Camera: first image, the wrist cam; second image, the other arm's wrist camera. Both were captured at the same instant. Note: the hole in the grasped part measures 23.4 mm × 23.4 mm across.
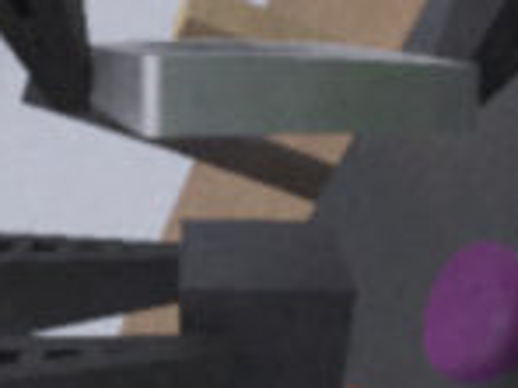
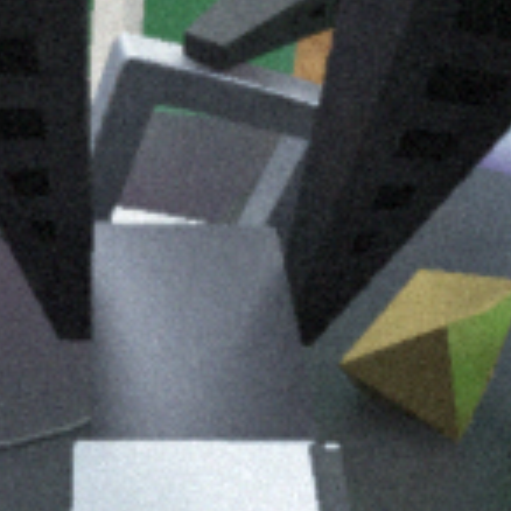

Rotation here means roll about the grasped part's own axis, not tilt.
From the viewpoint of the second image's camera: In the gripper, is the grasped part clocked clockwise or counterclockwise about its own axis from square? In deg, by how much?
clockwise, 16.5°
